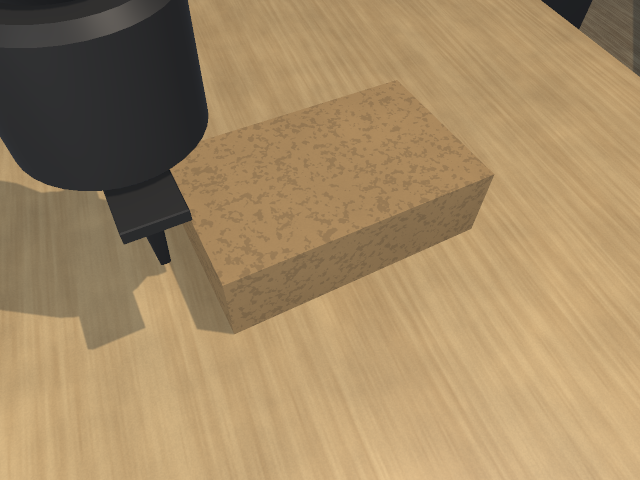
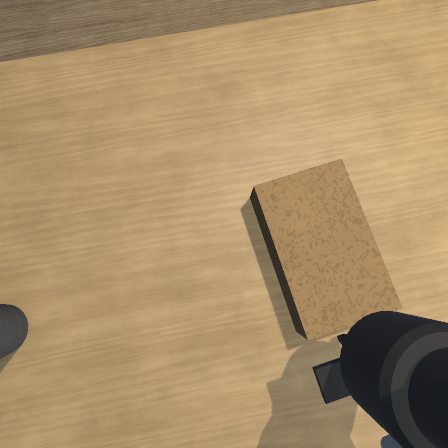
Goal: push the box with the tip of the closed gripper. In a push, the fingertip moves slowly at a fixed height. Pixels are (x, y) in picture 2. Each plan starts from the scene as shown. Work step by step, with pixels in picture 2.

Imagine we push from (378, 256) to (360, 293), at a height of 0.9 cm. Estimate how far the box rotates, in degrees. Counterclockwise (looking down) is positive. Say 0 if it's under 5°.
Center of mass: (318, 246)
Looking along the push, its line passes 6.3 cm left of the center of mass.
Pushing on the left turns it clockwise.
Answer: -16

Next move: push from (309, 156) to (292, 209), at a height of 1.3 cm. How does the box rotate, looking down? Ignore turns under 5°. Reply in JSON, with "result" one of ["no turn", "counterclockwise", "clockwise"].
Center of mass: (318, 246)
Looking along the push, its line passes 3.5 cm right of the center of mass.
Pushing on the right turns it counterclockwise.
Answer: {"result": "counterclockwise"}

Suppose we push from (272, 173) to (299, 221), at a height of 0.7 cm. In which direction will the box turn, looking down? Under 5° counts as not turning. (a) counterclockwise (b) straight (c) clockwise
Center of mass: (318, 246)
The line of the push goes through the center of mass.
That leaves almost no lever to turn it.
Answer: b

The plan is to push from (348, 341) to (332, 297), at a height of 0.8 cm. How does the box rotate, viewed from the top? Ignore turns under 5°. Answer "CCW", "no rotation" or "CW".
Center of mass: (318, 246)
Looking along the push, its line passes 0.1 cm right of the center of mass.
That leaves almost no lever to turn it.
Answer: no rotation

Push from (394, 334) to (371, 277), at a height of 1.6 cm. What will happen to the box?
Center of mass: (318, 246)
Looking along the push, its line passes 4.3 cm right of the center of mass.
Pushing on the right turns it counterclockwise.
Answer: It slides, and turns counterclockwise by about 10° (seen from above).

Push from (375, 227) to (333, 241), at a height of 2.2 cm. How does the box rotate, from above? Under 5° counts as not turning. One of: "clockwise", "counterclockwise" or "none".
Center of mass: (318, 246)
Looking along the push, its line passes 0.1 cm right of the center of mass.
That leaves almost no lever to turn it.
Answer: none
